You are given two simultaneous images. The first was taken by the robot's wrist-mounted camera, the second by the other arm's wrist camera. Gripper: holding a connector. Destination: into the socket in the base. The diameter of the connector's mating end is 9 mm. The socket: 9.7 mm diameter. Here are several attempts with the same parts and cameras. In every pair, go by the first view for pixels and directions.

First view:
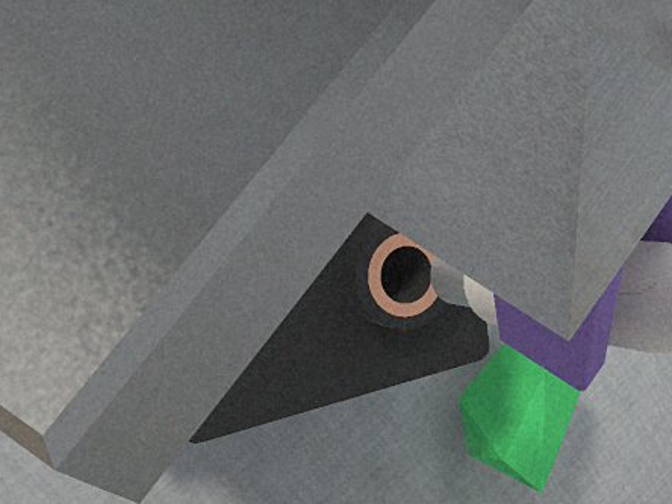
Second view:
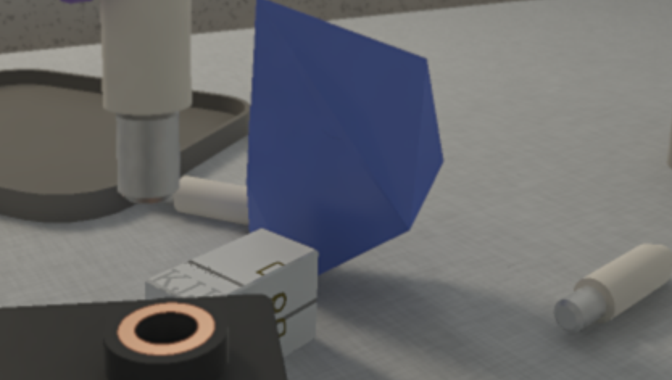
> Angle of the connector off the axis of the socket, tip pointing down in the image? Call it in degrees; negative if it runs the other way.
2
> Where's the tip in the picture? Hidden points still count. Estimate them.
[452, 273]
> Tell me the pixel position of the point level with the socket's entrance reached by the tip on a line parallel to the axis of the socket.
[391, 261]

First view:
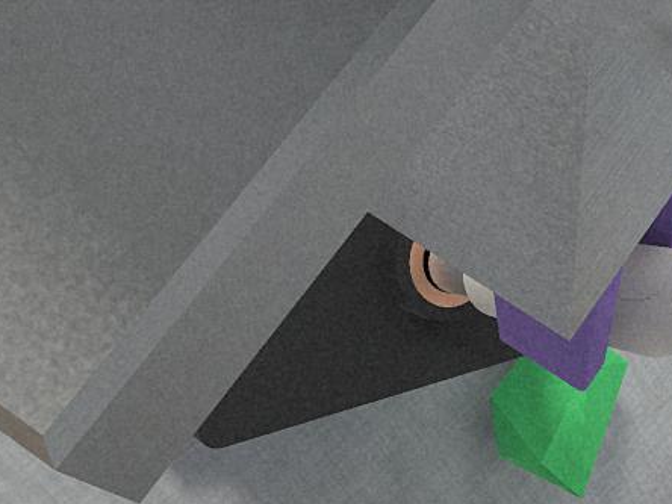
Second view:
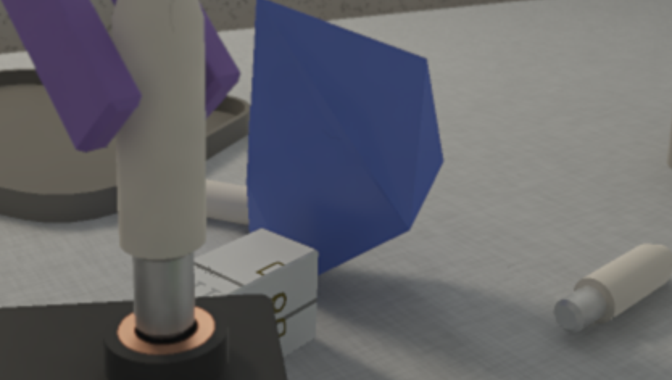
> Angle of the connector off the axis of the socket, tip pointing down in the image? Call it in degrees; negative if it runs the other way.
0
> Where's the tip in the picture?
[450, 261]
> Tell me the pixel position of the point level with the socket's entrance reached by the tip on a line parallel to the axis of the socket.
[449, 261]
